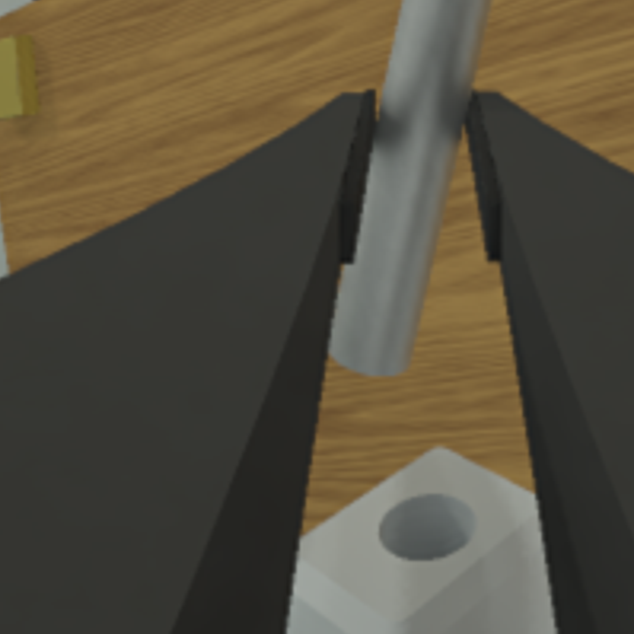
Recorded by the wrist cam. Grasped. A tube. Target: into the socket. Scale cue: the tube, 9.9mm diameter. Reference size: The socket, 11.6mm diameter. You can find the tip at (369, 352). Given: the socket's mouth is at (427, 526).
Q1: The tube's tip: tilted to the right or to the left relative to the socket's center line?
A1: Left
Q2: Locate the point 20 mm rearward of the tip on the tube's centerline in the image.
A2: (406, 186)
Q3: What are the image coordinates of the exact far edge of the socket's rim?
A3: (423, 494)
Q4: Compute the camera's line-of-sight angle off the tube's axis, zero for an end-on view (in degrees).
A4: 62.6
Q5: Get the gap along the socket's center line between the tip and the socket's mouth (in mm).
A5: 21.7
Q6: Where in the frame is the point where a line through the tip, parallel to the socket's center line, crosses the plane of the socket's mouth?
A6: (386, 529)
